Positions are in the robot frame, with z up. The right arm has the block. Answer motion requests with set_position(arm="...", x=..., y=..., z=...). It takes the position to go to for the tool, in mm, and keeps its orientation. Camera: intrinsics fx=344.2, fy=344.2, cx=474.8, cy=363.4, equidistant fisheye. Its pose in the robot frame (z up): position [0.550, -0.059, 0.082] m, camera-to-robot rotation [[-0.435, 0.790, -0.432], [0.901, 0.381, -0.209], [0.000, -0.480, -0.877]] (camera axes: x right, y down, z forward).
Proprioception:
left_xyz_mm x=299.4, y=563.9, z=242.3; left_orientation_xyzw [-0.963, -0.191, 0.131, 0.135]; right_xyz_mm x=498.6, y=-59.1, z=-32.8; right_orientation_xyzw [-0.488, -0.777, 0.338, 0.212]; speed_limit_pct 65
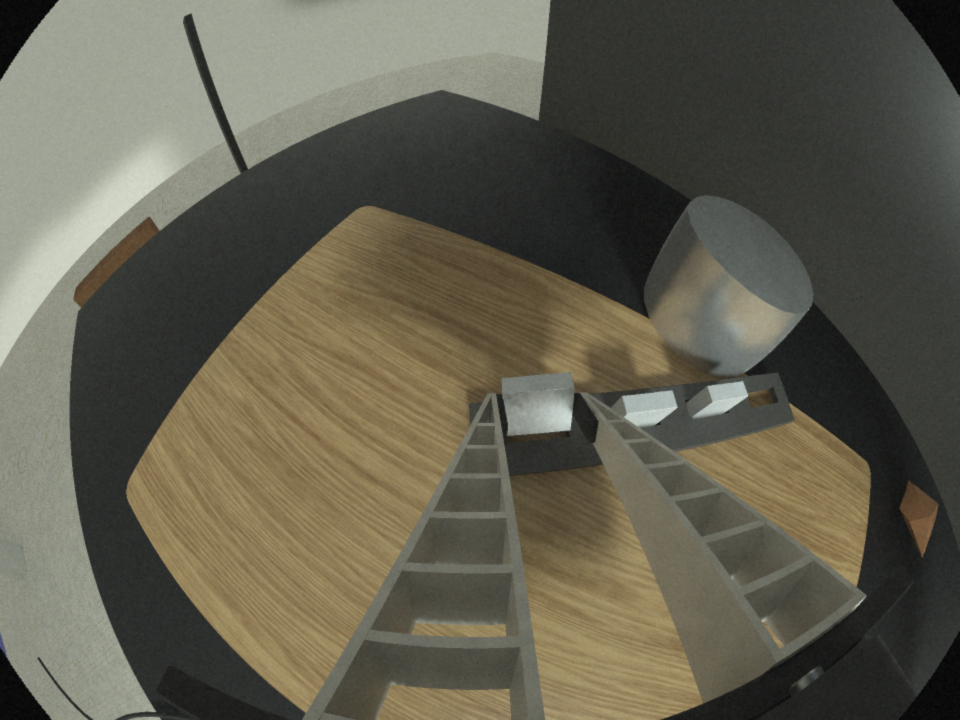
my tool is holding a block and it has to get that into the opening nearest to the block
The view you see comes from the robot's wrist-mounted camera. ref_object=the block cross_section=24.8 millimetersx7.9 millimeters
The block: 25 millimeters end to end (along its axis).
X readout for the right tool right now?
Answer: 498.6
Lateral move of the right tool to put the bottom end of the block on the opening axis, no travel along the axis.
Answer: set_position(arm="right", x=497.5, y=-58.9, z=-32.8)
